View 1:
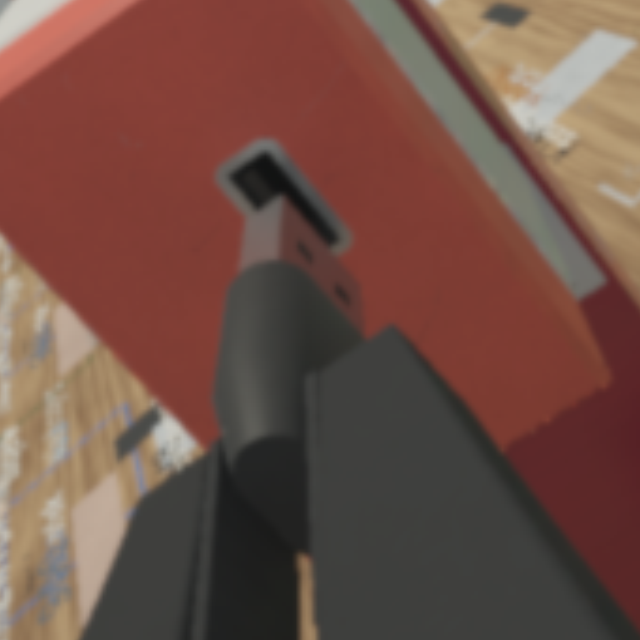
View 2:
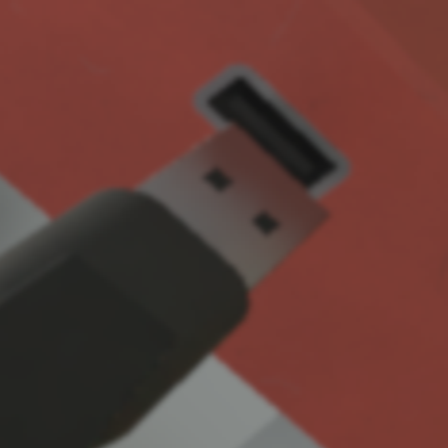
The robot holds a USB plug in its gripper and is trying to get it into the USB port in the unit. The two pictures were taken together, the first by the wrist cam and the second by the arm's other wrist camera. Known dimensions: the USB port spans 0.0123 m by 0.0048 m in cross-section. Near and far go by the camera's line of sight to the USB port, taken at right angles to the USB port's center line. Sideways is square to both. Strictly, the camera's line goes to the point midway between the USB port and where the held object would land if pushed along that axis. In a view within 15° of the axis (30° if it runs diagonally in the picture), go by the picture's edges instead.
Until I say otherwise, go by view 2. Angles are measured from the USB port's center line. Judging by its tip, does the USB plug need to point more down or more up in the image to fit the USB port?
up
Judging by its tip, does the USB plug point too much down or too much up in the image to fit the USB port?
down
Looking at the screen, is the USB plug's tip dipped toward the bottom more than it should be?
Yes
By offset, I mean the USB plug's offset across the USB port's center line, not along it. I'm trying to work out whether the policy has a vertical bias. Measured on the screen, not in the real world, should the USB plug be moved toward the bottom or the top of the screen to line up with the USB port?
Top
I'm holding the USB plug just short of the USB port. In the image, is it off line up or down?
down
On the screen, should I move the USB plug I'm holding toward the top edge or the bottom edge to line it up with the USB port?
top
